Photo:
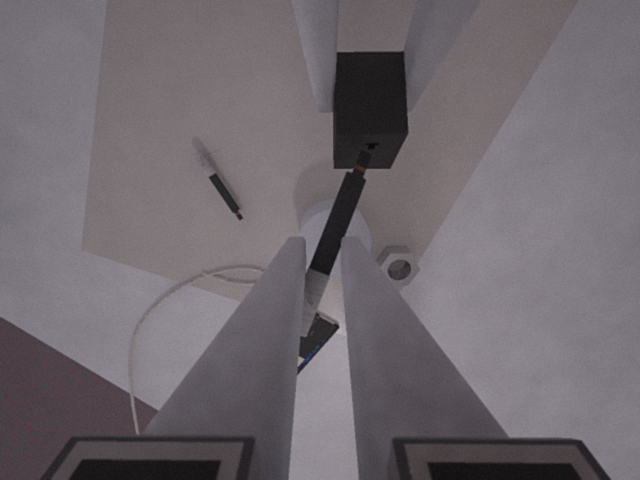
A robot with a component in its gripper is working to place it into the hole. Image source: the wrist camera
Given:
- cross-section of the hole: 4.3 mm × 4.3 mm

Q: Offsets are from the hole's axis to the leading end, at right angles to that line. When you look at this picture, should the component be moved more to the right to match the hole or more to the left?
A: right
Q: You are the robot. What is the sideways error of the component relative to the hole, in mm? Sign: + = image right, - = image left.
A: -2.3 mm
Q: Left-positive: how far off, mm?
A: 2.3 mm
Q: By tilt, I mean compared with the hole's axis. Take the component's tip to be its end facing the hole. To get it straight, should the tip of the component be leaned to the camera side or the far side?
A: Lean it 1.7° to the far side.
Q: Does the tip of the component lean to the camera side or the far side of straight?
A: It leans to the camera side, by 1.7°.
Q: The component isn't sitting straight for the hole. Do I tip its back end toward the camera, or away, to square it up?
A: Toward
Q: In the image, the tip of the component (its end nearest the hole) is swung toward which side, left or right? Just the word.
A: right
